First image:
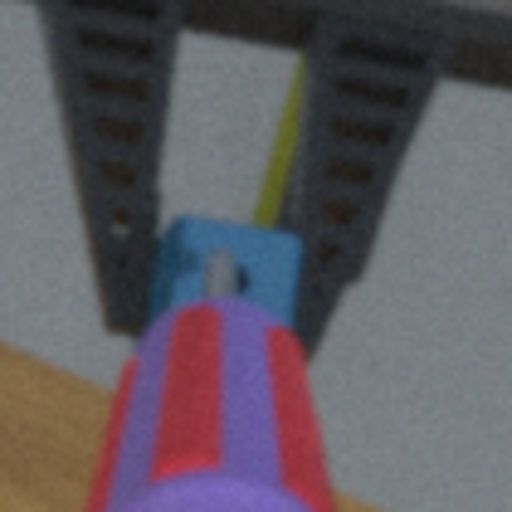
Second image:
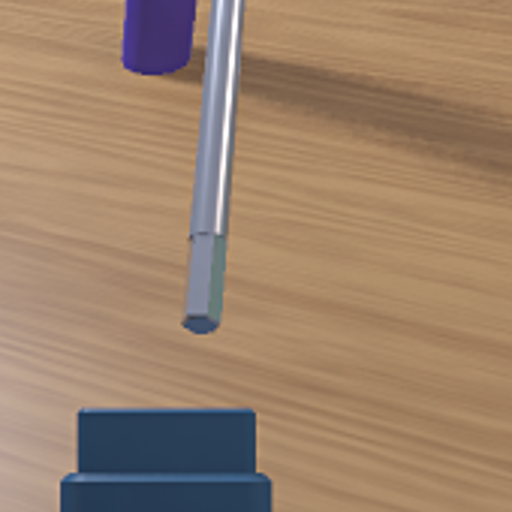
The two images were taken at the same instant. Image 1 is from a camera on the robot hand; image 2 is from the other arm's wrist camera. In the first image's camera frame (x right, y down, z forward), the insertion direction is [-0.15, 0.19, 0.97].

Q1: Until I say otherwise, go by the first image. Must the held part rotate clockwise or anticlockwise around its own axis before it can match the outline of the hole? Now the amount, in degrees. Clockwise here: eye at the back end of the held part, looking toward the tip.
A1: Can't tell exactly from this view: somewhere between 3.0° clockwise and 36.0° anticlockwise. I'd look again from closer, or from another side.

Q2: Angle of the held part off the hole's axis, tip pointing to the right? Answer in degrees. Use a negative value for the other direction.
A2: 8.1

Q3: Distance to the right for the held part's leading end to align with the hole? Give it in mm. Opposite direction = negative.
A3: 3.3

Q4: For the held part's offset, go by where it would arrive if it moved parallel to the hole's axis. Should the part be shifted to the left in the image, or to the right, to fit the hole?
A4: It should be shifted to the right.

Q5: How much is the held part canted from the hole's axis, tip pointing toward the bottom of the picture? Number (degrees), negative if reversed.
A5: -20.9

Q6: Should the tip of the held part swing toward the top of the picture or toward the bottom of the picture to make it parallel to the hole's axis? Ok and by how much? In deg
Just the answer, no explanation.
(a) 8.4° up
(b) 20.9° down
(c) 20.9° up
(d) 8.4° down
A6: b

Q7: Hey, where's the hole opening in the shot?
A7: (234, 280)

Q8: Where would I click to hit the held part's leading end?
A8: (220, 260)

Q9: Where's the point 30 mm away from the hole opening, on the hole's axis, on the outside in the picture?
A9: (274, 239)

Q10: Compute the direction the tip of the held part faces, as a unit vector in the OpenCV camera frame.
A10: [0.00, -0.17, 0.98]

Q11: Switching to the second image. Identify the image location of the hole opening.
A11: (166, 412)

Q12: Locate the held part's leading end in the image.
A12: (200, 326)

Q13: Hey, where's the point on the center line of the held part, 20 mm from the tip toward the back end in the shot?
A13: (214, 166)

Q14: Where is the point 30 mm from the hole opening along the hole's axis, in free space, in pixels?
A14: (166, 118)

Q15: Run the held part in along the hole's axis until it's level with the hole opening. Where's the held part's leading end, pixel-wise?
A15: (201, 411)

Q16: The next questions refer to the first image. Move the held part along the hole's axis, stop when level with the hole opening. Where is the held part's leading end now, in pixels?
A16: (210, 271)
